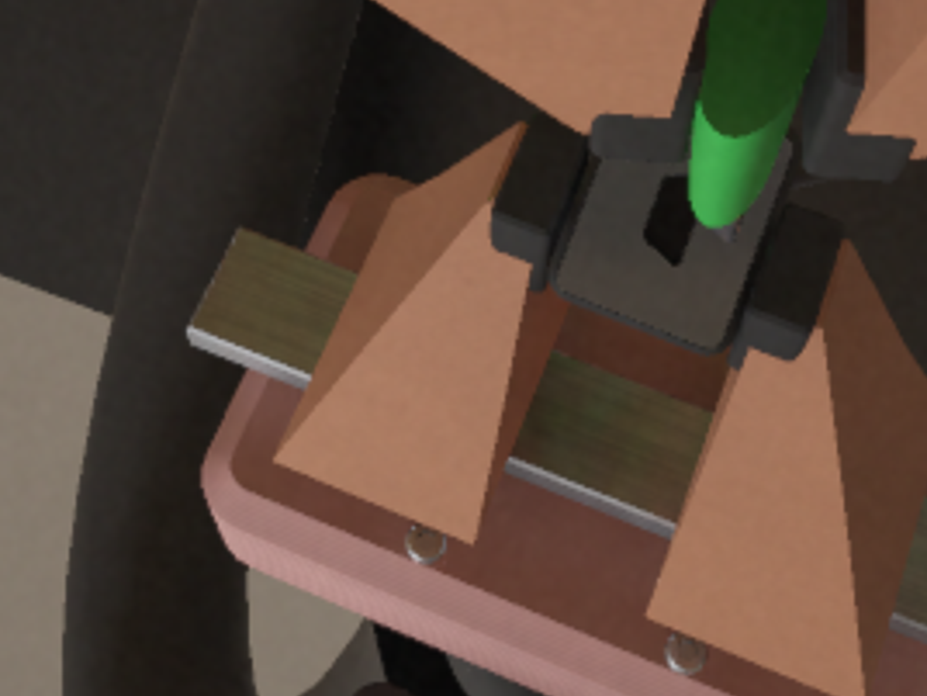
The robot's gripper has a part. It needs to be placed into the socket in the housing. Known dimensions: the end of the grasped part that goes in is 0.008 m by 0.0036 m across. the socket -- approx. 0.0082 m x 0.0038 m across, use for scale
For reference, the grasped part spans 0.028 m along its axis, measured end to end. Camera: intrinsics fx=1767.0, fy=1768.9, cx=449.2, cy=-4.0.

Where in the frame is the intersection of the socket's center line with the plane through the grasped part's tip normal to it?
(673, 220)
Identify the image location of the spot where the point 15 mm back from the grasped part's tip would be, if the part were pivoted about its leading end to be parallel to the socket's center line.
(733, 188)
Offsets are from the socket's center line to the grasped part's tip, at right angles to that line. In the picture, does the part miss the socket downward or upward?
It misses upward in the picture.
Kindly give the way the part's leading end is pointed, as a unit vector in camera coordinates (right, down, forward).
[0.07, 0.42, 0.90]
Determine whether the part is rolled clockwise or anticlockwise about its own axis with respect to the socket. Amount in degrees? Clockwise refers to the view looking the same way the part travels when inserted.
0°
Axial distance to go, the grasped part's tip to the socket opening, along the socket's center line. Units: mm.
Hard to tell from nearly end-on: roughly 14 to 31 mm. A side view would help.
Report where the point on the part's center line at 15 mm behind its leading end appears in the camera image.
(745, 112)
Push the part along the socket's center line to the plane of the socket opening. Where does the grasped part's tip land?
(719, 187)
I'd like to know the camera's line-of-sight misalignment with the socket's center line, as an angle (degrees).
1
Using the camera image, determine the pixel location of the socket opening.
(674, 214)
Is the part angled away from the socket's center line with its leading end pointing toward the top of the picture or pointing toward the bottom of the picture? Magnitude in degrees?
19° down
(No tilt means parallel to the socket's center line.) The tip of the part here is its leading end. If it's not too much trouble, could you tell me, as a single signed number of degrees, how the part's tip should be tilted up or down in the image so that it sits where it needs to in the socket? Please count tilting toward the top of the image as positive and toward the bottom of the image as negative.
+19°
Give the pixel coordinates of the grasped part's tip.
(727, 187)
